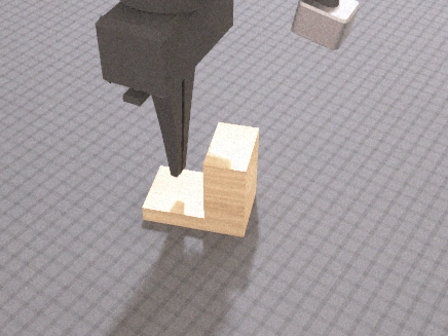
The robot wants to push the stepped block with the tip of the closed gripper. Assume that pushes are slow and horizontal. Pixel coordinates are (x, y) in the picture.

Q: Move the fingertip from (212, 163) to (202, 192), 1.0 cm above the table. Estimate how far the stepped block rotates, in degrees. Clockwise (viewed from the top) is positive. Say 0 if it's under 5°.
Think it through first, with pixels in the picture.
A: In the picture, it goes mostly down.
The center of mass is at (218, 184). Projected to the push's height, it's at (218, 200).
The push's line passes left of the center of mass.
Pushing down, left of the center of mass, turns it counterclockwise.
Answer: -25
